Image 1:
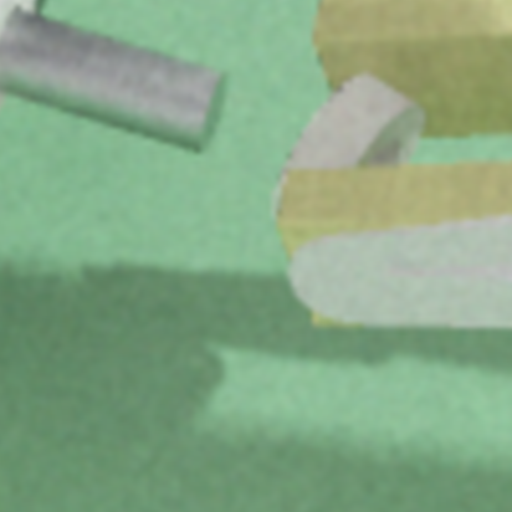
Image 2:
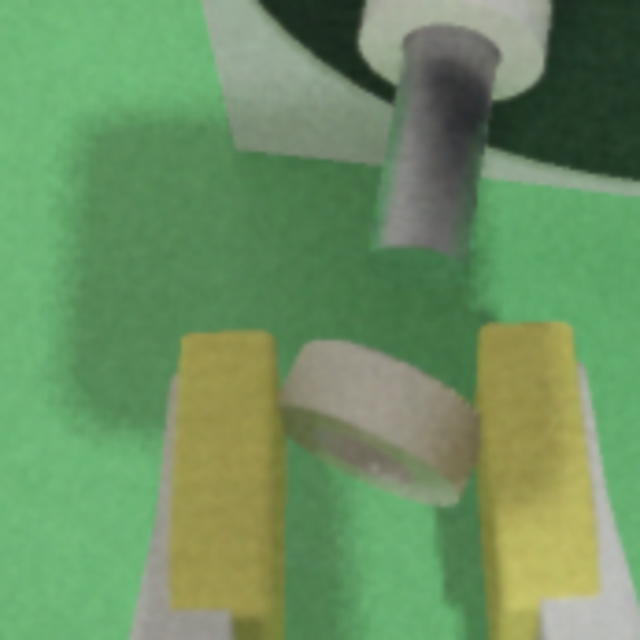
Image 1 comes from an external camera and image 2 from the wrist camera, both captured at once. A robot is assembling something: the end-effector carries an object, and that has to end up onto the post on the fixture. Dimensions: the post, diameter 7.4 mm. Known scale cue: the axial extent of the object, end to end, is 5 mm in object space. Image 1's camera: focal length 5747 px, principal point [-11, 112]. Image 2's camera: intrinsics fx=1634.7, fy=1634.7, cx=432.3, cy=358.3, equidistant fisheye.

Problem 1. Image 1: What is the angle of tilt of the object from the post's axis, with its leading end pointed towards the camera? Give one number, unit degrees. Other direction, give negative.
-8
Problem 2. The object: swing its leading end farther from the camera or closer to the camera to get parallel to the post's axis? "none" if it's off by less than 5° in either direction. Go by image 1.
closer
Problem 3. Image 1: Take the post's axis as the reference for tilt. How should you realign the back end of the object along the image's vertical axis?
Tilt it up
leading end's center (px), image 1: [321, 146]
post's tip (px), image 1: [213, 113]
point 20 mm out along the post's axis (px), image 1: [437, 182]
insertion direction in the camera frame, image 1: [-0.93, -0.29, 0.21]
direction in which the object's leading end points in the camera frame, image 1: [-0.79, -0.51, 0.33]
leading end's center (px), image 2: [396, 390]
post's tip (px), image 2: [416, 268]
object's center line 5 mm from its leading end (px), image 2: [366, 452]
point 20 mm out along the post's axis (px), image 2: [374, 529]
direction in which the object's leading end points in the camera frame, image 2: [0.41, -0.86, 0.30]
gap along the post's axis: 9.7 mm
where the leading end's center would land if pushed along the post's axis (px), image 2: [416, 268]
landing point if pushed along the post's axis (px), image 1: [213, 113]
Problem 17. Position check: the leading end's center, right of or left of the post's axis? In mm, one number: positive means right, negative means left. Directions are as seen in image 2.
0.0
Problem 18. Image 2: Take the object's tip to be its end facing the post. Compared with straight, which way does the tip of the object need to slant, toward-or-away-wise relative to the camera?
Away from the camera
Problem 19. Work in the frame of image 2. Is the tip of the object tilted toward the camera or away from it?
toward
